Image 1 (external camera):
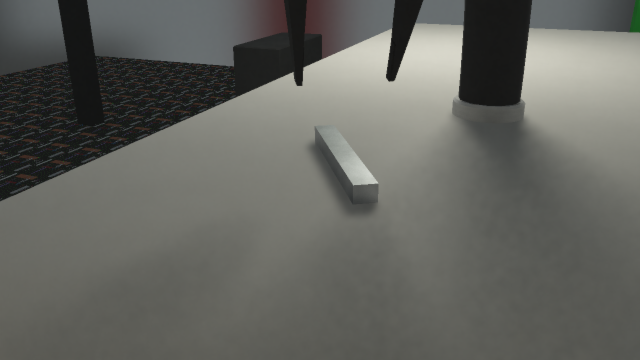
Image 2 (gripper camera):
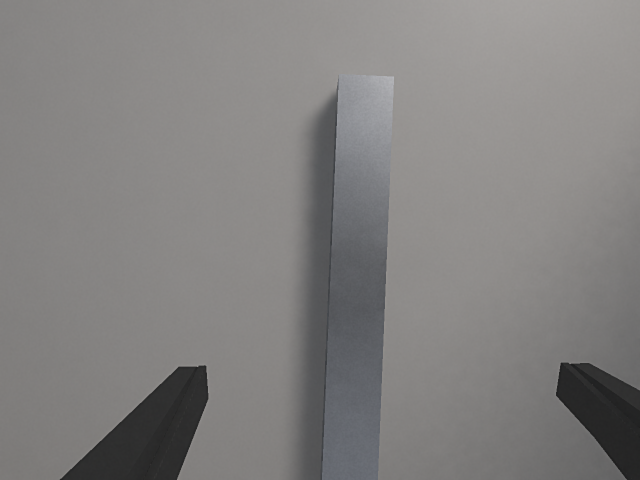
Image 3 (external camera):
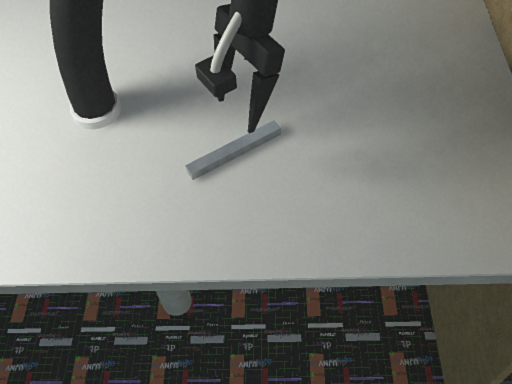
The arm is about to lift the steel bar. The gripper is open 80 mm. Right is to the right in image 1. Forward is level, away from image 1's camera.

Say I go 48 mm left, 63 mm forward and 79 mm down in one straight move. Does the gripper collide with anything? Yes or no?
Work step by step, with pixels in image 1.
Path of the gripper's tip: (345, 81) to (295, 144)
Height above the table: 86 mm to 6 mm
After 96 mm, a finger hits the steel bar at (341, 135).
Answer: Yes
